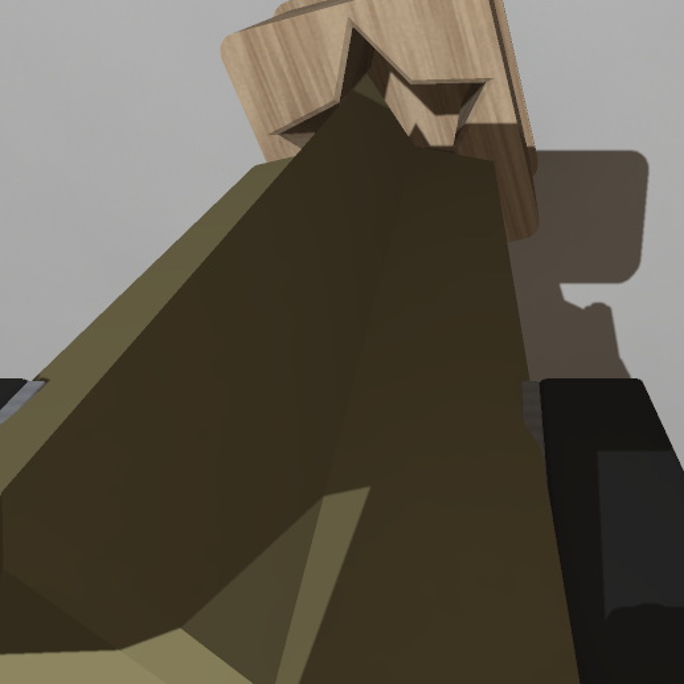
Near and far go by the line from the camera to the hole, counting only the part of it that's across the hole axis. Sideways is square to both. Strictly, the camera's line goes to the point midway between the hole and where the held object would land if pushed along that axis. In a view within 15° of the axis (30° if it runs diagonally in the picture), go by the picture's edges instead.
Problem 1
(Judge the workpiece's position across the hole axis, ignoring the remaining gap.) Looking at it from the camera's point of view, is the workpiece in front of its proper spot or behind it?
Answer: behind

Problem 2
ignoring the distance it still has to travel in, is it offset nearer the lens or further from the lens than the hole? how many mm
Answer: further from the lens, 5 mm

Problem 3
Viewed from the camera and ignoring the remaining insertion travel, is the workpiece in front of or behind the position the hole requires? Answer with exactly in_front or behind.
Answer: behind

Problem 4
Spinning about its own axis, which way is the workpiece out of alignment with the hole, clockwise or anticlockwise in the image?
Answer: It's out clockwise.

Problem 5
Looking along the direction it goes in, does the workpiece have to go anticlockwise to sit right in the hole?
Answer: Yes

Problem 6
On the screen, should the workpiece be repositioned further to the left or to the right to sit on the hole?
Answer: It should be repositioned further to the left.

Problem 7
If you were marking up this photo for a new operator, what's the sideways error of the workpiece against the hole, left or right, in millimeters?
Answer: Right, 2 mm

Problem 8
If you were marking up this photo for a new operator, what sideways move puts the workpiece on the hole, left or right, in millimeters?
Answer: Left, 2 mm

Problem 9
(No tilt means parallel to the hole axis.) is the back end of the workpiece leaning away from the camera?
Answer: no
